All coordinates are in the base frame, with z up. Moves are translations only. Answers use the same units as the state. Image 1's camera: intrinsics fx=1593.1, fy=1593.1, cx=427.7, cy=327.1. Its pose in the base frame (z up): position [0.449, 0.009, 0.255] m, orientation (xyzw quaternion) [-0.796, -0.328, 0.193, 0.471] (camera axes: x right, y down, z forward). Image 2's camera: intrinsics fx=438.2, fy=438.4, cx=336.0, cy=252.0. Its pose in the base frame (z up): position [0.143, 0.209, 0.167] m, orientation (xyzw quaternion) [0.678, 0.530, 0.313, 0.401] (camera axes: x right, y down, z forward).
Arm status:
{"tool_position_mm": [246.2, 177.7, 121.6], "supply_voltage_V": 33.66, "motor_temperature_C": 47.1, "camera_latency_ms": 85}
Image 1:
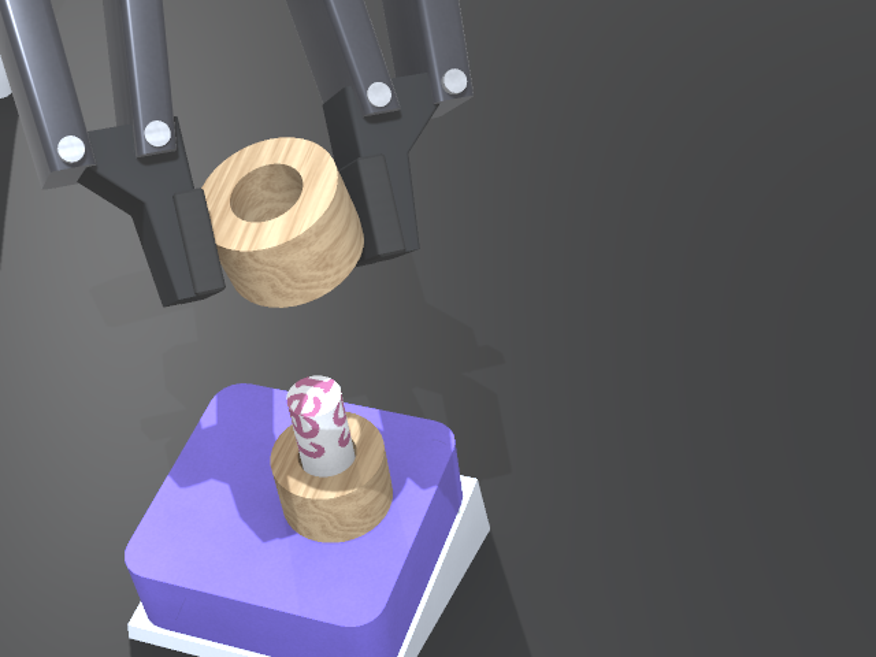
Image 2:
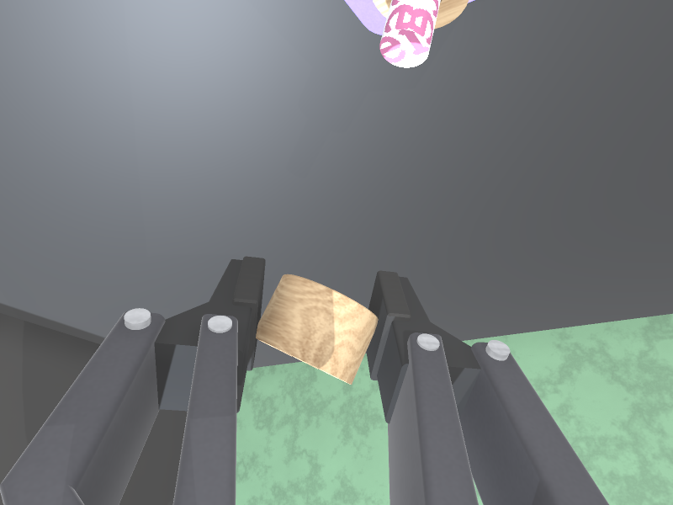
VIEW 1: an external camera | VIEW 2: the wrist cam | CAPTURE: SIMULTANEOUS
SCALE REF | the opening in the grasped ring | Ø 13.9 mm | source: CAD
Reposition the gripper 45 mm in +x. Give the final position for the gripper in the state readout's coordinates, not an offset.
[291.2, 177.7, 121.6]

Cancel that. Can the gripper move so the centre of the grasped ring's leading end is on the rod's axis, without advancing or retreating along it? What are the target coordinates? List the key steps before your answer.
Now at [246.2, 177.7, 121.6]
Move by [-18.5, 8.3, 4.8]
x: 246.2 - 18.5 = 227.7
y: 177.7 + 8.3 = 186.0
z: 121.6 + 4.8 = 126.4
Answer: [227.7, 186.0, 126.4]
